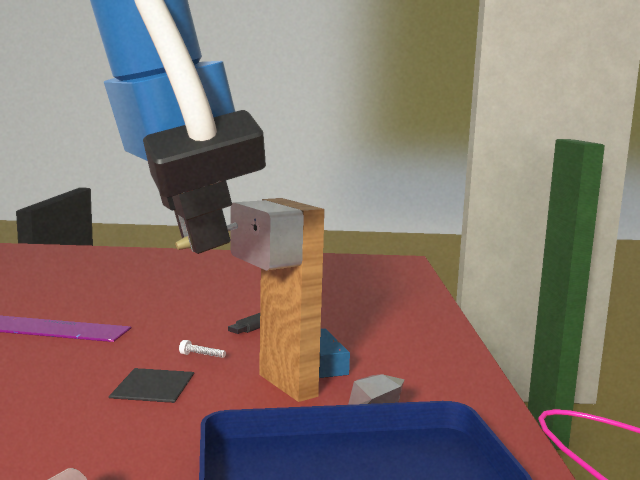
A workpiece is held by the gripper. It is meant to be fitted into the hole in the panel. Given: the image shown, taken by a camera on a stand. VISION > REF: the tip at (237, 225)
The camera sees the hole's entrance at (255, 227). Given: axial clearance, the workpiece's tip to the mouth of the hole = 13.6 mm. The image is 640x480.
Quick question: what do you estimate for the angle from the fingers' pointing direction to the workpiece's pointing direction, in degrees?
90
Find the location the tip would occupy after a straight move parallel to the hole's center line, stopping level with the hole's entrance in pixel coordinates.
(255, 223)
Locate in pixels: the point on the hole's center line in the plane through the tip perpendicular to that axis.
(236, 229)
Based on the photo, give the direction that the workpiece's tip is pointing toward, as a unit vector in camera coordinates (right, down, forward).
[0.86, -0.33, 0.39]
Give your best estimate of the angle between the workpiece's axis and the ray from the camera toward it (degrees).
73
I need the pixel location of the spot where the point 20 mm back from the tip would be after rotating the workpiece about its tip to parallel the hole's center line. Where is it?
(208, 227)
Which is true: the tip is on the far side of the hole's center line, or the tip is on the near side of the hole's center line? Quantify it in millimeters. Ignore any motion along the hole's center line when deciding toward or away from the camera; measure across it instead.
1.4 mm to the near side
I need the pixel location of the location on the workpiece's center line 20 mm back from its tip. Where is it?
(207, 235)
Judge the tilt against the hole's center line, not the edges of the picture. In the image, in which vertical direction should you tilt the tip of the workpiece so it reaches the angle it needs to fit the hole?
Down
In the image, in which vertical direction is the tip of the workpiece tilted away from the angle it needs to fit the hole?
Up
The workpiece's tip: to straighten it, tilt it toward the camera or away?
Away, by 10°.
